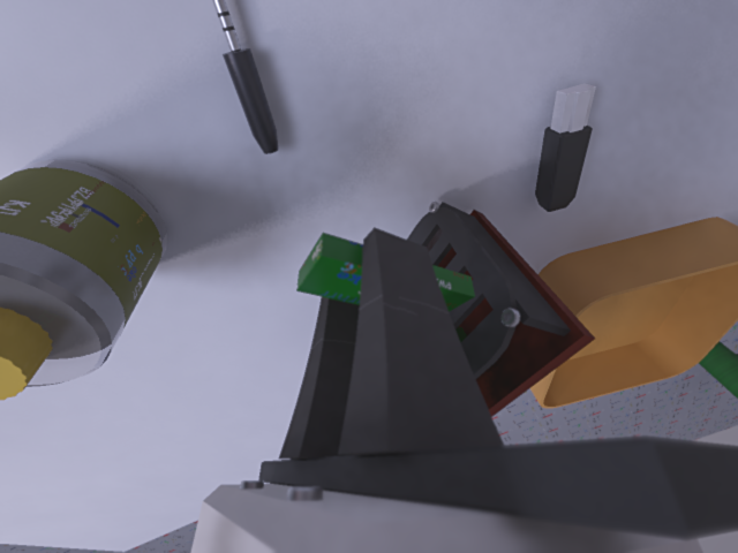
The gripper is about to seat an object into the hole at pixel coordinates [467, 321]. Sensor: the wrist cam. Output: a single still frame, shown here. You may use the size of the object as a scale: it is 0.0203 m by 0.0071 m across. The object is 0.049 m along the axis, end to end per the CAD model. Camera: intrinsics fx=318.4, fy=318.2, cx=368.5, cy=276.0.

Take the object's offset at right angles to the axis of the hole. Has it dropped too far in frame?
No
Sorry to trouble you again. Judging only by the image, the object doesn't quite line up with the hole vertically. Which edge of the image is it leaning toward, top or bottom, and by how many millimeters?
Top, 5.6 mm
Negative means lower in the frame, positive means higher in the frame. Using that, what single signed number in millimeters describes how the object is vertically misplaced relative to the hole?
+5.6 mm
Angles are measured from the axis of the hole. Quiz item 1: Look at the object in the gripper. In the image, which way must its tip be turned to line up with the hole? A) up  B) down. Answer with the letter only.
B
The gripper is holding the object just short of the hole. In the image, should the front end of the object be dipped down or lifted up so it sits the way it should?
down
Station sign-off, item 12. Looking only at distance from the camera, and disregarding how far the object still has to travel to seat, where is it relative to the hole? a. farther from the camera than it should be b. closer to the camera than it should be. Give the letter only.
b
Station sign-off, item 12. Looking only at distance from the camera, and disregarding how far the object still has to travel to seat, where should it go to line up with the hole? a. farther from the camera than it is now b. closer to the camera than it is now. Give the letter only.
a
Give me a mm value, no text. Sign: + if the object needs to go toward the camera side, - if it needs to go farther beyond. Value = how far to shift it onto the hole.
-3.1
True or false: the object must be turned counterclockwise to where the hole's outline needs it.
True
